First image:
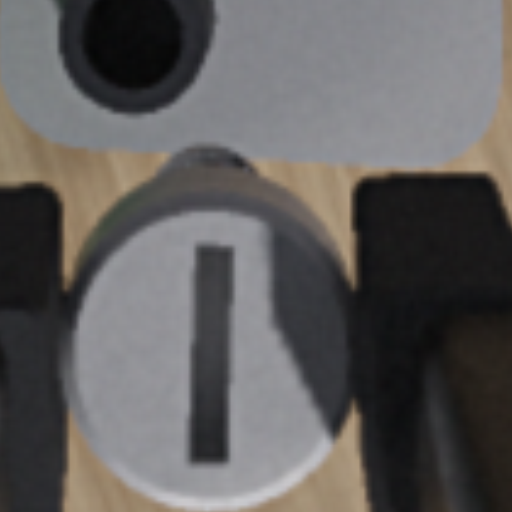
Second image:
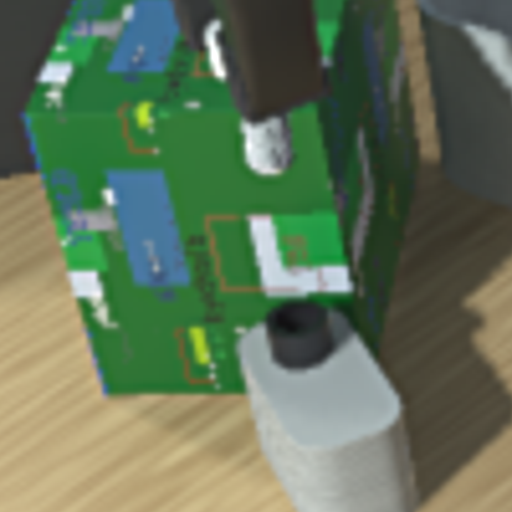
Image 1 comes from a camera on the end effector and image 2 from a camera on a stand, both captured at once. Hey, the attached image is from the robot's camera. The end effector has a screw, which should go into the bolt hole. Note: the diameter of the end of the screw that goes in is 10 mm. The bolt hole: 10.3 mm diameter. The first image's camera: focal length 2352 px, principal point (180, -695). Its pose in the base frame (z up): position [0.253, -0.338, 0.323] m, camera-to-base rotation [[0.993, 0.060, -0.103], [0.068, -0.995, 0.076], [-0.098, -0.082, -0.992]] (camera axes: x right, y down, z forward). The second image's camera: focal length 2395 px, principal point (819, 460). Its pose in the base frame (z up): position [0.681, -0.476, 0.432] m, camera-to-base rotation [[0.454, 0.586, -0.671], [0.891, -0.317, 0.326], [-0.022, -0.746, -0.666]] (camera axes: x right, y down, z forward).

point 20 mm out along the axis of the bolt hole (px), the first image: (106, 86)
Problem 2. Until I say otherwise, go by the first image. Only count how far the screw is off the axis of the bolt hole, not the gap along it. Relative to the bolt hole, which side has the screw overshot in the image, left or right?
Right
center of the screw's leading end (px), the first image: (207, 209)
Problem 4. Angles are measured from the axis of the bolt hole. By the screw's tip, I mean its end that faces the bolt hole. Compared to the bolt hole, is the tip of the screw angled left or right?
Left.
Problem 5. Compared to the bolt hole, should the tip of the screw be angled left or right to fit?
Right.
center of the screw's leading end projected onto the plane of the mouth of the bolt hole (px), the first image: (253, 52)
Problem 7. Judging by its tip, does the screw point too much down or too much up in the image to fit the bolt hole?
down
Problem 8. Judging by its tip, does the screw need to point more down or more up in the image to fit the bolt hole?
up
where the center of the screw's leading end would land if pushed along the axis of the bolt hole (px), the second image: (310, 347)
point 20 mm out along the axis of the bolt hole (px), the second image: (281, 249)
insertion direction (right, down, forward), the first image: [0.10, 0.08, 0.99]
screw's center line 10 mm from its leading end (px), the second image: (266, 123)
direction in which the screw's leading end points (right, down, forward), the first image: [0.00, 0.12, 0.99]
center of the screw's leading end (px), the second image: (271, 160)
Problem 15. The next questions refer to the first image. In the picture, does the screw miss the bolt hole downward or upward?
It misses downward in the picture.
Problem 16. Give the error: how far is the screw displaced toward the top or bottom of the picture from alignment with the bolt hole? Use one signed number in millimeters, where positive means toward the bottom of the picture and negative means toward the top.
+1.2 mm
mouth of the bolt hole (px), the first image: (132, 36)
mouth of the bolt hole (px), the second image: (296, 318)
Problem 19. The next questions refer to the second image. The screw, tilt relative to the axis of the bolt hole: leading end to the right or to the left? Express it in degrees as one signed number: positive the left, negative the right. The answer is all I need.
3
